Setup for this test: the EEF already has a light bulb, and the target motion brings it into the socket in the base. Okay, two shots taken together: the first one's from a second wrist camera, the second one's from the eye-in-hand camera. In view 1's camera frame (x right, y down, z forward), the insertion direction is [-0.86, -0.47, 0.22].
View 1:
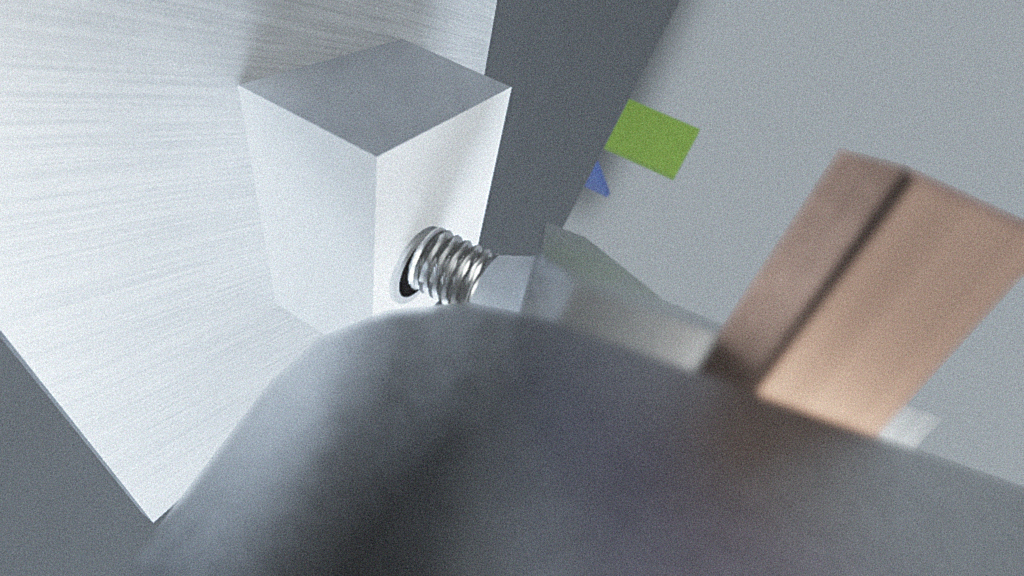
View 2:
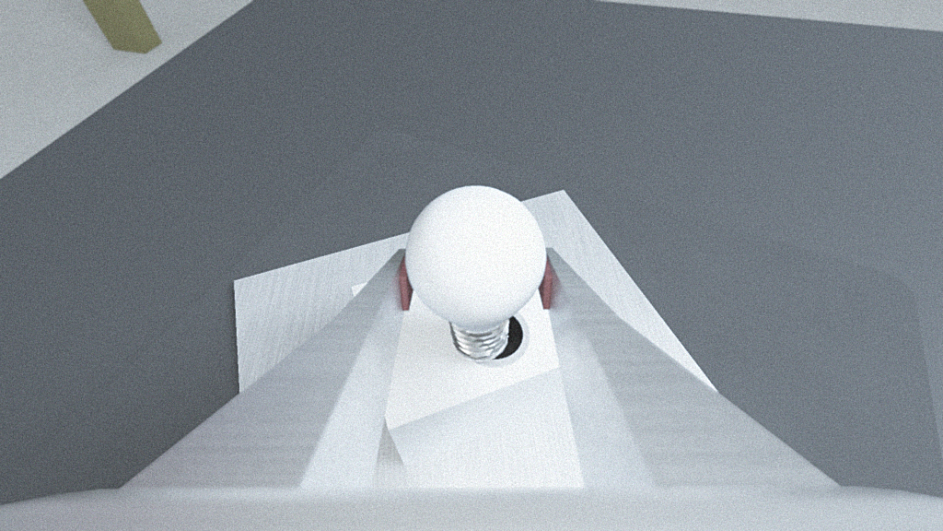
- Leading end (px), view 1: (427, 257)
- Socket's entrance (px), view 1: (420, 267)
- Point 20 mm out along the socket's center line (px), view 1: (487, 304)
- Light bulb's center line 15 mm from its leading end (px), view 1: (479, 284)
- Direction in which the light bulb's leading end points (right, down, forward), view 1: [-0.87, -0.44, 0.22]
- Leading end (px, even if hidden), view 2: (479, 337)
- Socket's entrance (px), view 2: (494, 333)
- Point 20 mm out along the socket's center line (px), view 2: (496, 295)
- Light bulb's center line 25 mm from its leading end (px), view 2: (477, 286)
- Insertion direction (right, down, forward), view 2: [0.01, 0.63, 0.78]
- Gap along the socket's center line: 1.9 mm
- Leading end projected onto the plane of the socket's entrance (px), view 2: (479, 340)
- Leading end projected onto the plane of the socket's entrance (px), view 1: (421, 253)

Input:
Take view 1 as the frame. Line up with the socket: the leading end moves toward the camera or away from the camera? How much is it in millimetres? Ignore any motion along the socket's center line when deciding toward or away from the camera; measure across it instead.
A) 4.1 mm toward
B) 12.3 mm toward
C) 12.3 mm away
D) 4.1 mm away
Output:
D

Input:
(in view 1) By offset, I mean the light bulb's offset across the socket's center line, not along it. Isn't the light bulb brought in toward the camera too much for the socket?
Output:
Yes

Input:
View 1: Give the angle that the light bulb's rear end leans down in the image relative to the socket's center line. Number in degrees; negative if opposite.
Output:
-2

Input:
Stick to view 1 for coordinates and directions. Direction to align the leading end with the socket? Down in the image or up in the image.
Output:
Down

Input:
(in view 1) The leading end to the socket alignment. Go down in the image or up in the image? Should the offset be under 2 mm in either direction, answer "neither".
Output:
Down

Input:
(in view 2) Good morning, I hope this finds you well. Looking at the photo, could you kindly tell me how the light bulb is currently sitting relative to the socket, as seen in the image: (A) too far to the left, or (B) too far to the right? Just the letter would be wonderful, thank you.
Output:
A

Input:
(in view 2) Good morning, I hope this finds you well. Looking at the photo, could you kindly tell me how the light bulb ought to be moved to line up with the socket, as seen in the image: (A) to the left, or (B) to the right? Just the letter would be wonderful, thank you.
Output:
B
